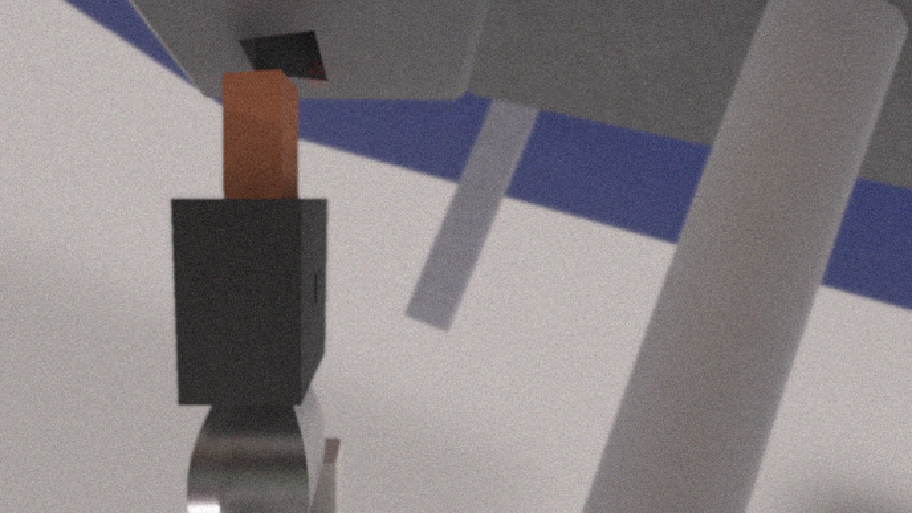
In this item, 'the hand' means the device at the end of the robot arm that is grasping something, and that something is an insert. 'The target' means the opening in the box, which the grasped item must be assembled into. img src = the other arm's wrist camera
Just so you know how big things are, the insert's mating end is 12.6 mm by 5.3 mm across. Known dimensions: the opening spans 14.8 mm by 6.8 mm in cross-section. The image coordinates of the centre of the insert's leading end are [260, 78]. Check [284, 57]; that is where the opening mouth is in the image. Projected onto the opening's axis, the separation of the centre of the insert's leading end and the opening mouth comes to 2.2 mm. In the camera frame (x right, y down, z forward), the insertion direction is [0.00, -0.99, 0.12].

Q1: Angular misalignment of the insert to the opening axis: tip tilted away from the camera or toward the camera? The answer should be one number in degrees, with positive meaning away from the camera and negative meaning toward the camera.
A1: -9

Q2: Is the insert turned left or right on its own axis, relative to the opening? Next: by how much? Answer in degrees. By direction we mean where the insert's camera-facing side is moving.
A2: 0°

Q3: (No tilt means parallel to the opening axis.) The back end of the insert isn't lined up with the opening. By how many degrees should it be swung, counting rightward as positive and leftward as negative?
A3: -2°

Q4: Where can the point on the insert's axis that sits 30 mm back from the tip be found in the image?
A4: [262, 409]

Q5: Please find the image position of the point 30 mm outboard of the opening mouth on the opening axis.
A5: [277, 391]

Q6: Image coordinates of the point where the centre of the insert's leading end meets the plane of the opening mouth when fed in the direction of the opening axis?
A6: [261, 54]

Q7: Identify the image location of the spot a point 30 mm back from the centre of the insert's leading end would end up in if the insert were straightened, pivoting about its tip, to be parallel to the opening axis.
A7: [252, 417]

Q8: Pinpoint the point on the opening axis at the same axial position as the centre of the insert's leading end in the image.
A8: [284, 81]
